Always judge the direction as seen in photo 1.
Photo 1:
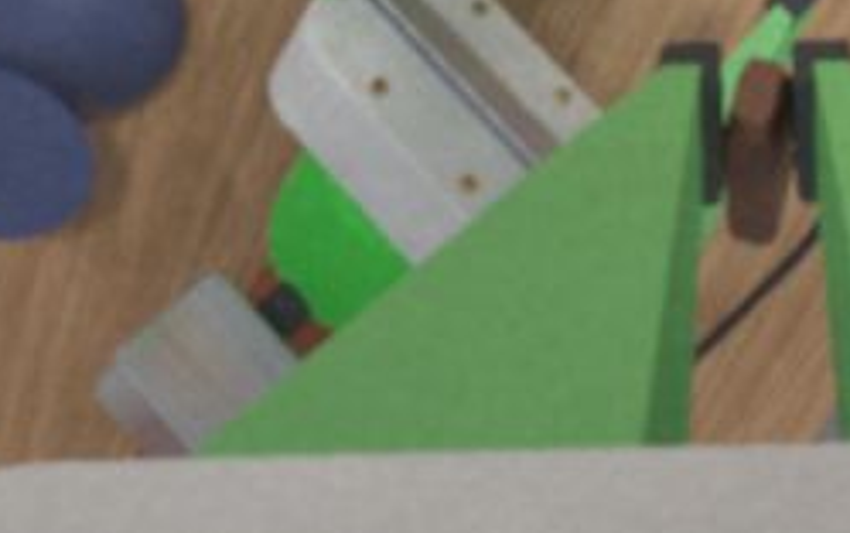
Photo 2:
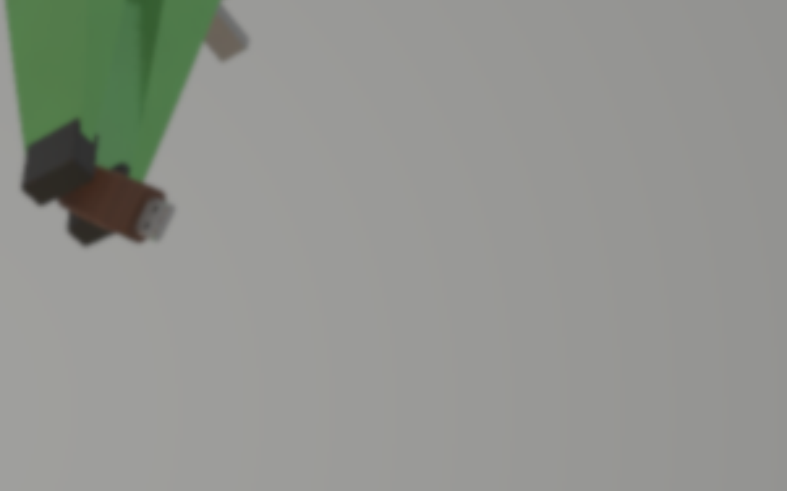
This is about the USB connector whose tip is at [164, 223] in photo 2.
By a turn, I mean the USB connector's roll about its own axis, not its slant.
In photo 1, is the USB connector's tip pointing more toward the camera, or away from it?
away
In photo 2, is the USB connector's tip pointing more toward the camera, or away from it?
toward
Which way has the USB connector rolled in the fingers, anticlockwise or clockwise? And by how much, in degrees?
clockwise, 16°
